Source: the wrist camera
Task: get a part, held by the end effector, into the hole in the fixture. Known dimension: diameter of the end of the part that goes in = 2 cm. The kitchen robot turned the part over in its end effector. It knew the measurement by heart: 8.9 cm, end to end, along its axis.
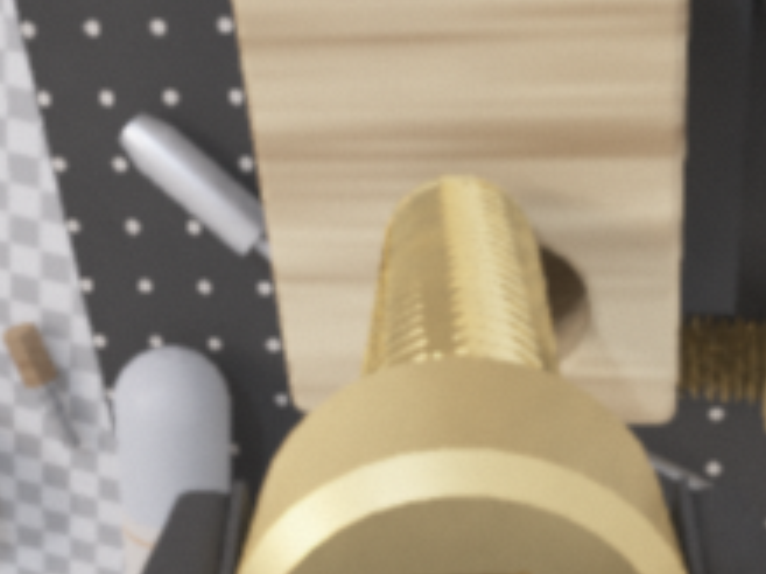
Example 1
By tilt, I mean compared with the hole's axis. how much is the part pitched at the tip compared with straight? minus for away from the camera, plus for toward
-7°

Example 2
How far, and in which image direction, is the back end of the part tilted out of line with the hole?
8° to the right

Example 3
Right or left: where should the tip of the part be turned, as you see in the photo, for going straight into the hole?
right

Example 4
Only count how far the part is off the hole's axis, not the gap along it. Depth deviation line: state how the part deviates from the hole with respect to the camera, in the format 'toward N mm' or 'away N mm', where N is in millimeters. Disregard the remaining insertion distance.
toward 9.3 mm

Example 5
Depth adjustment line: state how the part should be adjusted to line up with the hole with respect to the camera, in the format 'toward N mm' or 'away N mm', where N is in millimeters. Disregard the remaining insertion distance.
away 9.3 mm
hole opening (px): (517, 312)
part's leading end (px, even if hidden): (458, 247)
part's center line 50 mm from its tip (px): (460, 415)
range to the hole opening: 16.9 cm
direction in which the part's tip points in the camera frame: [0.00, -0.44, 0.90]
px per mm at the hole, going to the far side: 6.5
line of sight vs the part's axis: 18°
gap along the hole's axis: 6.8 mm
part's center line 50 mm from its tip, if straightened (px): (370, 450)
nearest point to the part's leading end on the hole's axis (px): (510, 334)
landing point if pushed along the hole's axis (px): (467, 228)
